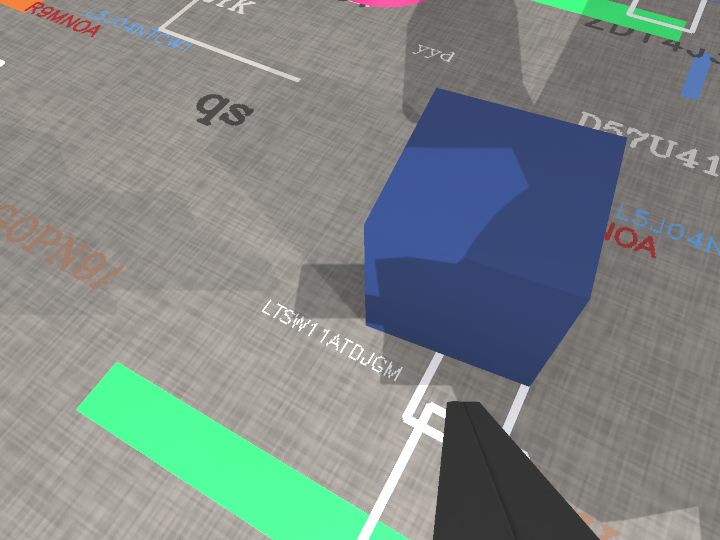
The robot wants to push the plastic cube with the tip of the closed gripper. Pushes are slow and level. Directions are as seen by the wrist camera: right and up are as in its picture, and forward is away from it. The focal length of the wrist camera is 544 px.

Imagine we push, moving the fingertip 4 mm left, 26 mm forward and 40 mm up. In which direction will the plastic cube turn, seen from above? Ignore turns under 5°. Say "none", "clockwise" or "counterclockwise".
clockwise
